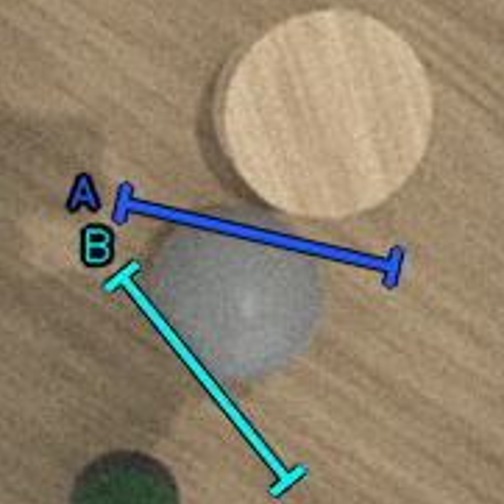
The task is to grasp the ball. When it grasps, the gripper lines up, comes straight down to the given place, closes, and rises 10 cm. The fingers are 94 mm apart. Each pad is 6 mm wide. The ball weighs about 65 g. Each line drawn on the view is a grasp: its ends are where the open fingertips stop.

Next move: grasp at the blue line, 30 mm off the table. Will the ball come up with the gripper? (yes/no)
no
